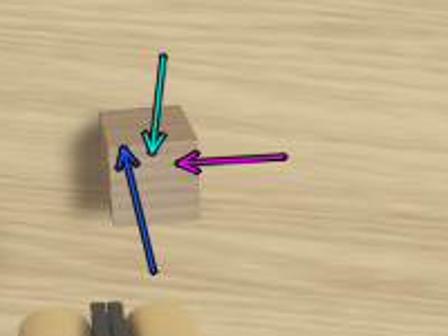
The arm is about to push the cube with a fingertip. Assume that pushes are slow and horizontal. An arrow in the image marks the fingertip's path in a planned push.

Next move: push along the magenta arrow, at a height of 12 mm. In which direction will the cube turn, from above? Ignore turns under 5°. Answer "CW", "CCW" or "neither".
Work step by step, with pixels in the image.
The push goes from (284, 156) to (179, 163).
In the image, it goes mostly left.
The center of mass is at (147, 163). Projected to the push's height, it's at (149, 167).
The push's line passes through the center of mass.
Pushing left, through the center of mass, slides it with almost no turn.
Answer: neither
